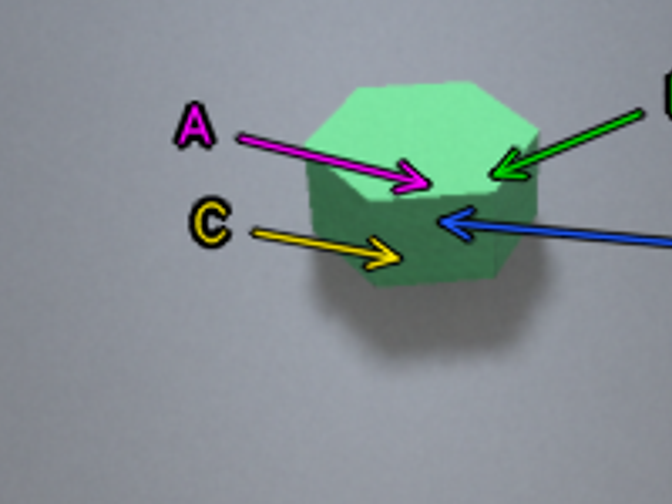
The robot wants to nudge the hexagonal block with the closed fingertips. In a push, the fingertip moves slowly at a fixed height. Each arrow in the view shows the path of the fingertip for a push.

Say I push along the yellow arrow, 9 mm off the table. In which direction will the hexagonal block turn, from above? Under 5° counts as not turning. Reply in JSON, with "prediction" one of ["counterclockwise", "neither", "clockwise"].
{"prediction": "counterclockwise"}
